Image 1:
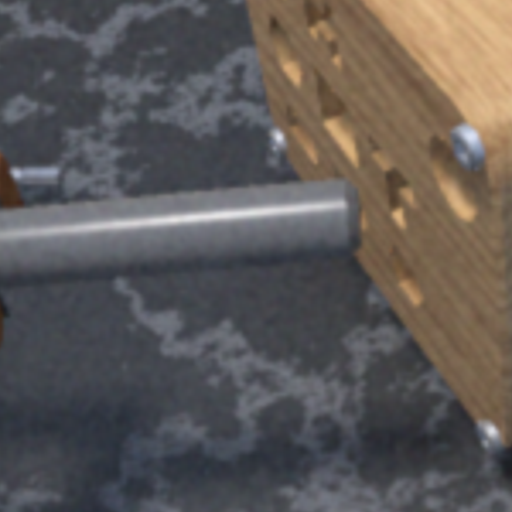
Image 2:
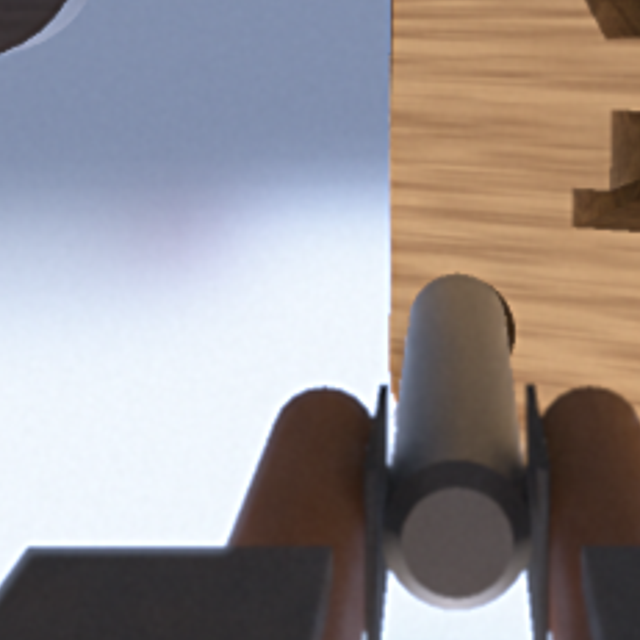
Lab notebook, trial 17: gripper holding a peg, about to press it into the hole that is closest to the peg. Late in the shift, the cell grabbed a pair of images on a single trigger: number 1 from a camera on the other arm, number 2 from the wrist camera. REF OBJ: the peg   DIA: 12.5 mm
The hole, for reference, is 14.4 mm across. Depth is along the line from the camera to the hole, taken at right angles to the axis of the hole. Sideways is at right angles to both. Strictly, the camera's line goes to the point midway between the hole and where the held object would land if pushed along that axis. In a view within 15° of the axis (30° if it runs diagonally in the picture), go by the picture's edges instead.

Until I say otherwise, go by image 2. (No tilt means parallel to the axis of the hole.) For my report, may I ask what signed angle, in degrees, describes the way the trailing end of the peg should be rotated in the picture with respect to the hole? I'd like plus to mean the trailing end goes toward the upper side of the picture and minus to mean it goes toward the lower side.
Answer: +13°
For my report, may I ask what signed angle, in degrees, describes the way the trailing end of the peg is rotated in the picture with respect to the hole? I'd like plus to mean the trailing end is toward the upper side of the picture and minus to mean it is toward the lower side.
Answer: -13°
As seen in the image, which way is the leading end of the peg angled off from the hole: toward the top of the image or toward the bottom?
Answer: top
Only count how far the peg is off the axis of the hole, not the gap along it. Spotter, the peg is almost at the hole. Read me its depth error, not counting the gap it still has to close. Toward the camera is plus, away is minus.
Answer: +6.5 mm
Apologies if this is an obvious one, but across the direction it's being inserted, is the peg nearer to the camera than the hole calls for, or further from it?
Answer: nearer
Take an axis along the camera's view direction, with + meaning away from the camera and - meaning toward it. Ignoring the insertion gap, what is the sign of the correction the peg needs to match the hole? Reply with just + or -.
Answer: +
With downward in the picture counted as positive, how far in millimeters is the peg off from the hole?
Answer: -1.9 mm
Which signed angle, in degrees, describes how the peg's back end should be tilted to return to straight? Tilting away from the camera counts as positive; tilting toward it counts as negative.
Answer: +22°
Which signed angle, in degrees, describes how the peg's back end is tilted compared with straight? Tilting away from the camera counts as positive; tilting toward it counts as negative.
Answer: -22°
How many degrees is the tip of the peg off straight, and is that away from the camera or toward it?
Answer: 22°, away from the camera
